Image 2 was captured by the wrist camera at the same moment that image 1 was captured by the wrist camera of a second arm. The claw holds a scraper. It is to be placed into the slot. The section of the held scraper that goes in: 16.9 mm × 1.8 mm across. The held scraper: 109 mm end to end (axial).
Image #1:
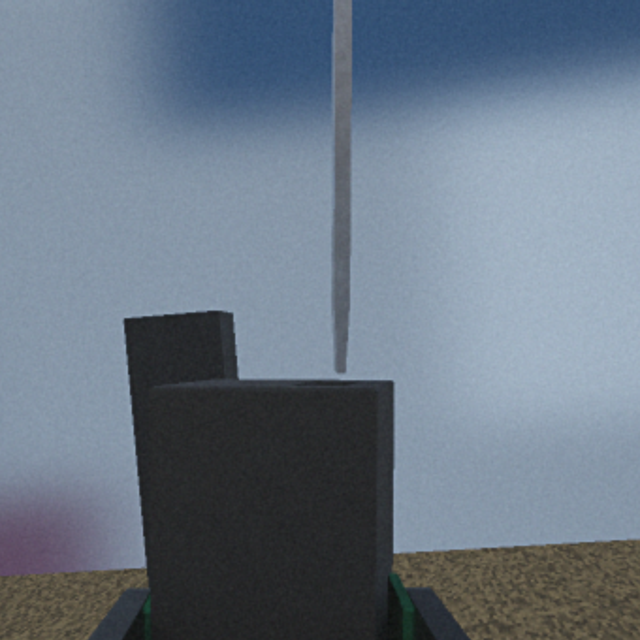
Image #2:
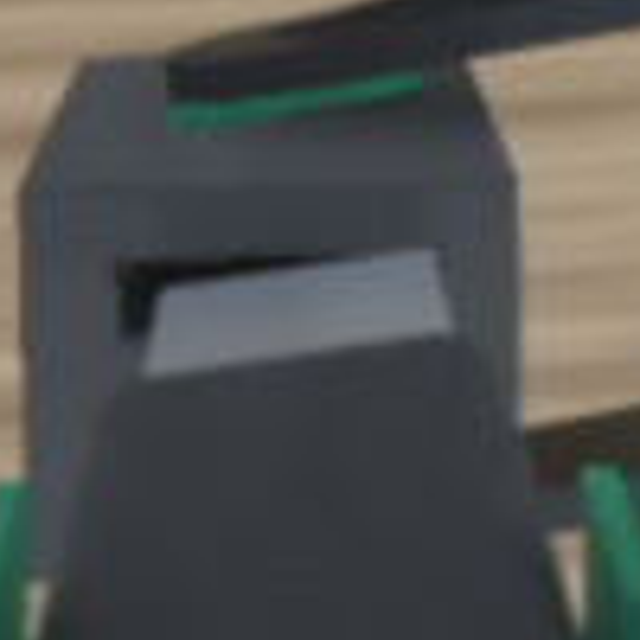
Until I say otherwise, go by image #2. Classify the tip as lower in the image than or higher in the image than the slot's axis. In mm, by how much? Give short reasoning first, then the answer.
Tip at (299, 275), slot at (275, 296)
Gap along the axis ≈ 1.4 mm
Pushed straight in, it lands at (298, 271)
Its miss has a component of 24.9 px toward the top of the picture
Scale that way ≈ 15.78 px/mm
Offset = 24.9 / 15.78 = 1.6 mm
Answer: 1.6 mm higher

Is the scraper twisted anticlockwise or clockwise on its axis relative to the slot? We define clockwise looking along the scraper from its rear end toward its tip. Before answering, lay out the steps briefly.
Across its tip, its midline runs from (166, 296) to (431, 255)
Matched to the slot, that would run from (165, 278) to (432, 273)
So it's rolled about 8° anticlockwise
Answer: anticlockwise
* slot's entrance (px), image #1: (328, 383)
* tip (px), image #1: (339, 372)
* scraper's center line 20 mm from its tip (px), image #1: (340, 202)
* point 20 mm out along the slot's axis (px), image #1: (329, 216)
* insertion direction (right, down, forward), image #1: [0.00, 1.00, 0.09]
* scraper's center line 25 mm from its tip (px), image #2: (300, 355)
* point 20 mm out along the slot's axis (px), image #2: (274, 360)
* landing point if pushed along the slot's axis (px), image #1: (339, 383)
